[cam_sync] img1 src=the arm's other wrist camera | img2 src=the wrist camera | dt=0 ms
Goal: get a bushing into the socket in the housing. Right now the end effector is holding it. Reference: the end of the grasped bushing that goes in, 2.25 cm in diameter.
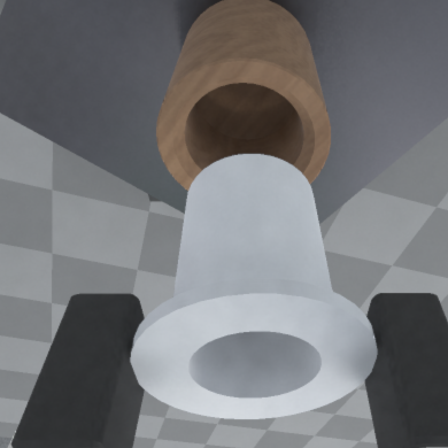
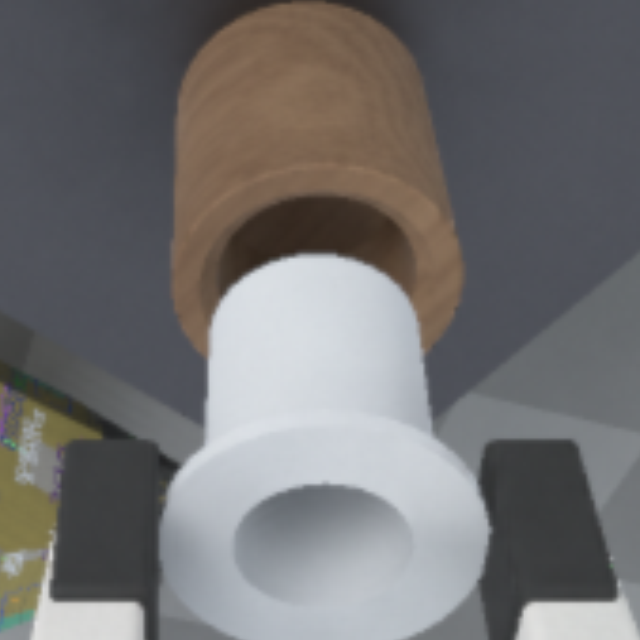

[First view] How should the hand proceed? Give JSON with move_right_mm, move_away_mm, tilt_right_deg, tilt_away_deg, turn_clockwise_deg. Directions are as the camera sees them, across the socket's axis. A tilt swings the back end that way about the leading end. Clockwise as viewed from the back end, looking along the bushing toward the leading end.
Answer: {"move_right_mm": -1.5, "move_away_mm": -3.9, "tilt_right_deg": -2, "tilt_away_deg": -1, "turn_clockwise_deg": 0}
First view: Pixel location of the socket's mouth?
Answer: (244, 144)
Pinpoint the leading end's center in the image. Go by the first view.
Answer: (250, 206)
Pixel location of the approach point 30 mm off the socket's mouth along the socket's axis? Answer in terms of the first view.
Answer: (239, 256)
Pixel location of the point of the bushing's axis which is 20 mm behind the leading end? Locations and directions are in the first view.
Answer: (253, 298)
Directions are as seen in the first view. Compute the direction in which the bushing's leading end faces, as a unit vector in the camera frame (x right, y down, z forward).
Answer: [-0.05, -0.67, 0.74]
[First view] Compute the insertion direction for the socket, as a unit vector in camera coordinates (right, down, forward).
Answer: [-0.02, -0.65, 0.76]
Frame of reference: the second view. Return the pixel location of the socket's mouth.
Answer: (317, 289)
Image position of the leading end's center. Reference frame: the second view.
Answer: (314, 340)
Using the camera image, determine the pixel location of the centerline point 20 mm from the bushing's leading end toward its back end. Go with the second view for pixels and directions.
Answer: (319, 468)
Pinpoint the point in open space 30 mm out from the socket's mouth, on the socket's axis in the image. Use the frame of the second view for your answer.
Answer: (334, 470)
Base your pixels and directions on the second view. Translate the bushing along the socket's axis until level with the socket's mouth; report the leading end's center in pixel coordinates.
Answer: (307, 262)
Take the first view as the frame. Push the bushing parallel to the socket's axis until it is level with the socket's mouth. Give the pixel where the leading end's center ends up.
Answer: (251, 161)
